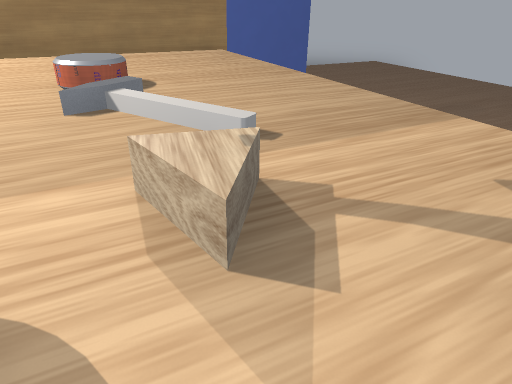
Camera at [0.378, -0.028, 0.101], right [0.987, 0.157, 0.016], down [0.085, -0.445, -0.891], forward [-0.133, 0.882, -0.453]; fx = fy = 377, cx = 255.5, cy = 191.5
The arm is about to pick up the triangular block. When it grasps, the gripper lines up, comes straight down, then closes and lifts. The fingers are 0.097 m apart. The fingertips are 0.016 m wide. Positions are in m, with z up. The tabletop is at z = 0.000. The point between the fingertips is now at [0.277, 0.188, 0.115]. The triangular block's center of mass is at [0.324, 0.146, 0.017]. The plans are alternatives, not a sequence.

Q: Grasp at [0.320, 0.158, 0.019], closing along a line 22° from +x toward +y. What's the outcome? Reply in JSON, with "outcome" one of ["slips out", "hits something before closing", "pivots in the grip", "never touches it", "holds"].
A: {"outcome": "holds"}

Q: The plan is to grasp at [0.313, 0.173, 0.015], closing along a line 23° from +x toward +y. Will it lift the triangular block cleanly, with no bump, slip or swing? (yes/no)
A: yes

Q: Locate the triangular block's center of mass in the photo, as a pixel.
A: [205, 178]

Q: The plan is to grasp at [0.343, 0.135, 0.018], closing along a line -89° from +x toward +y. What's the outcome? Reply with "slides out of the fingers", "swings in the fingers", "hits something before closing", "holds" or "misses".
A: hits something before closing

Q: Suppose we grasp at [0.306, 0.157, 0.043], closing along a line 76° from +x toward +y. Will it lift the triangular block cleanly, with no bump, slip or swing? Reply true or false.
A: false

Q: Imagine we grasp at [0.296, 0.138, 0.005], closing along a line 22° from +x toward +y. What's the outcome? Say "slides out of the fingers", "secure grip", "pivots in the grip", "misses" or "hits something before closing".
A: hits something before closing

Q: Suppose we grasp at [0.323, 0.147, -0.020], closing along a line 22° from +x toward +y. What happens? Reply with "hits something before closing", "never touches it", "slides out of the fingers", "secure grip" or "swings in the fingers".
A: hits something before closing

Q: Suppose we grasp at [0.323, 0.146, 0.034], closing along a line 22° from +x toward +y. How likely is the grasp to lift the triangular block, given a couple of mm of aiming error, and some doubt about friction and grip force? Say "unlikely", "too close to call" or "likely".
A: too close to call
